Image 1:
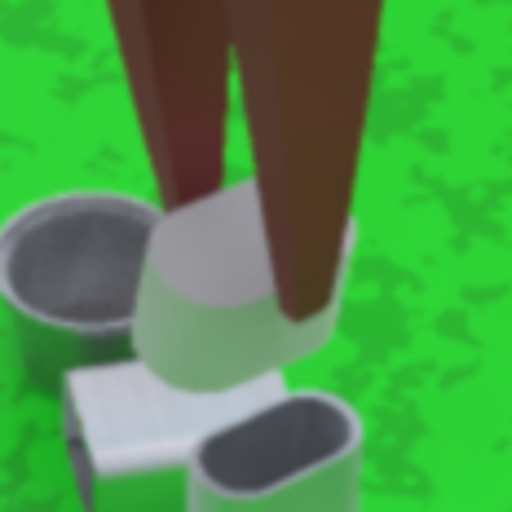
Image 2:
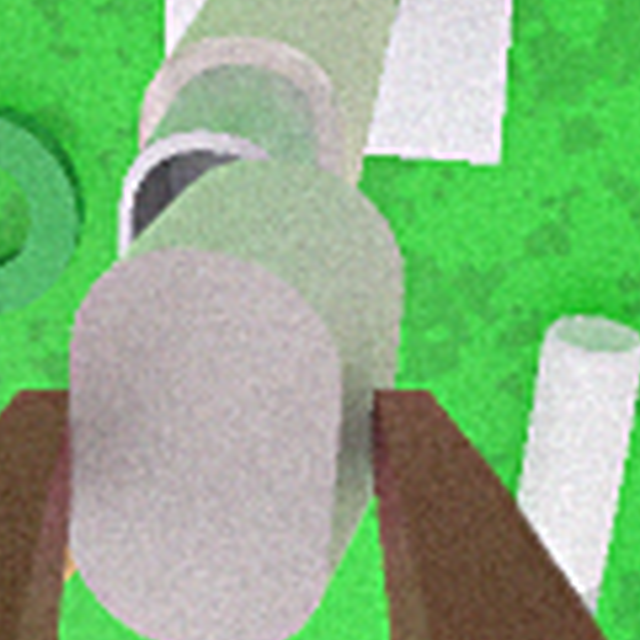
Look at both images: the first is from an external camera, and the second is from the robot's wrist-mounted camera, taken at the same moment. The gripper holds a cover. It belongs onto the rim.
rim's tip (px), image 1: (275, 444)
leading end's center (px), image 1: (233, 327)
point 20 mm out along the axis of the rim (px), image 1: (279, 318)
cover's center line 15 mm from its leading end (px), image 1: (251, 242)
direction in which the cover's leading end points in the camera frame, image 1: [-0.08, 0.67, 0.73]
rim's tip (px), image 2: (205, 282)
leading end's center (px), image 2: (276, 349)
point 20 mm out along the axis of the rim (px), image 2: (157, 400)
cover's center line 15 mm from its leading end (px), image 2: (201, 458)
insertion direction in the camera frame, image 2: [0.13, -0.34, 0.93]
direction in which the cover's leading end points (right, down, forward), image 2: [0.30, -0.35, 0.89]
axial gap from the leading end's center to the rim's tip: 14.5 mm
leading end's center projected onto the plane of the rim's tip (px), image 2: (299, 268)
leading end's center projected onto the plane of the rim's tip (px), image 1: (231, 417)
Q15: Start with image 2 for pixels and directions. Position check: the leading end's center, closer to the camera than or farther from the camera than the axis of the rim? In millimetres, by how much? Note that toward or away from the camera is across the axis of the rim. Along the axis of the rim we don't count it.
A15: closer, 3.2 mm
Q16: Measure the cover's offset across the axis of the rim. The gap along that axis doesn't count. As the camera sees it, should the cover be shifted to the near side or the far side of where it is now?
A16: the far side
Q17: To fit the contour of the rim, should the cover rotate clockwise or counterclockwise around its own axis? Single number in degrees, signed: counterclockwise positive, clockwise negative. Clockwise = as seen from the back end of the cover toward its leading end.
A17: +1.3
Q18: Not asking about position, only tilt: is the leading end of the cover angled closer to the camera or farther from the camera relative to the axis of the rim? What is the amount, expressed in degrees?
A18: closer, 4.3 deg
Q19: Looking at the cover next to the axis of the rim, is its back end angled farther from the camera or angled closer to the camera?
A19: farther
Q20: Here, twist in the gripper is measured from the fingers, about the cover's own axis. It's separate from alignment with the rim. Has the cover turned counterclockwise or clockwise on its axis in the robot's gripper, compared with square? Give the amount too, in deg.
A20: clockwise, 3.0 deg
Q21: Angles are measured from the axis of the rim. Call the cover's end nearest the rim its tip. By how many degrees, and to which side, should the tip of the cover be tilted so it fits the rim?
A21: 8.6° to the left
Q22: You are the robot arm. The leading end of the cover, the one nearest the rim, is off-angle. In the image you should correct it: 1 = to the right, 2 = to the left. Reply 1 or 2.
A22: 2
